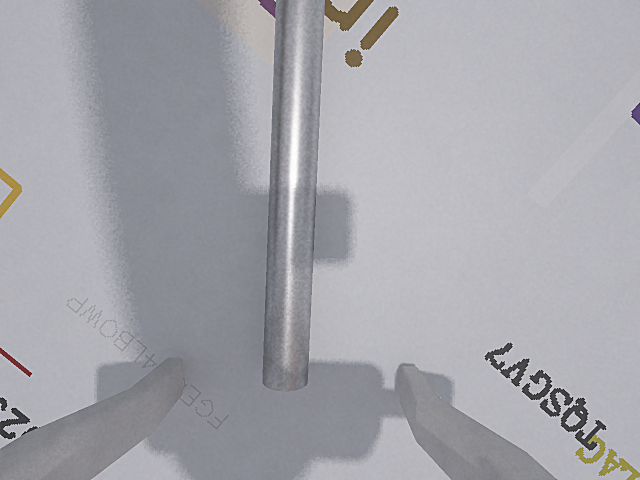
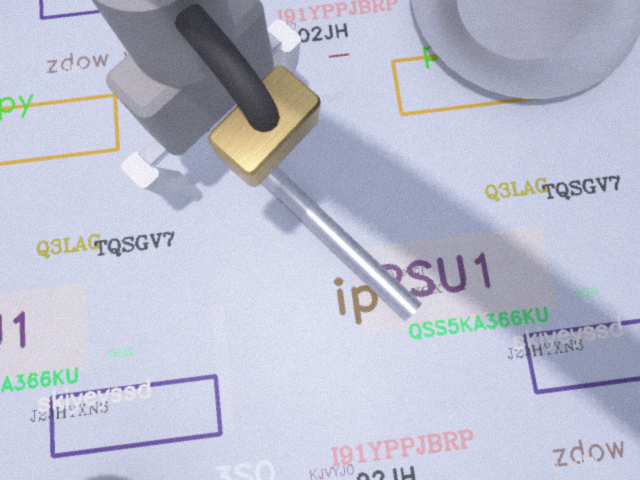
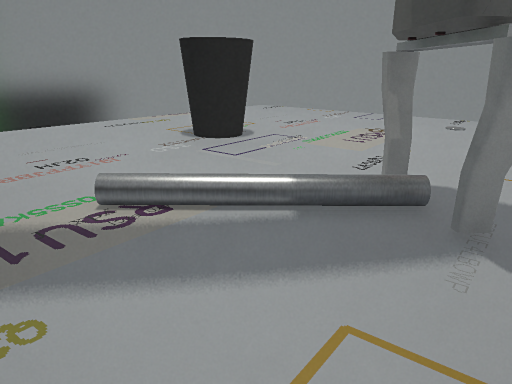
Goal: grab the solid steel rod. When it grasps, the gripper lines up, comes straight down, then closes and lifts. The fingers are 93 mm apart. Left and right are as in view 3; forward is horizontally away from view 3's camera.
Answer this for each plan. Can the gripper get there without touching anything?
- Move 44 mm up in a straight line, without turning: Yes
